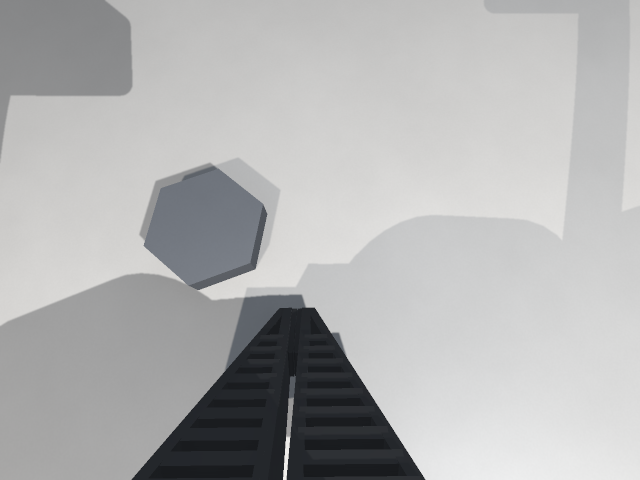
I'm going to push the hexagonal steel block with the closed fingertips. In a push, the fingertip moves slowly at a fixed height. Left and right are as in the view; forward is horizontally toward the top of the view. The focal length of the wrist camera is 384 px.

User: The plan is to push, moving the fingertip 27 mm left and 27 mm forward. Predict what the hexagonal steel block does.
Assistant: It slides along with almost no turn.

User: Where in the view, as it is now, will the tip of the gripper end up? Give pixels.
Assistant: (233, 253)
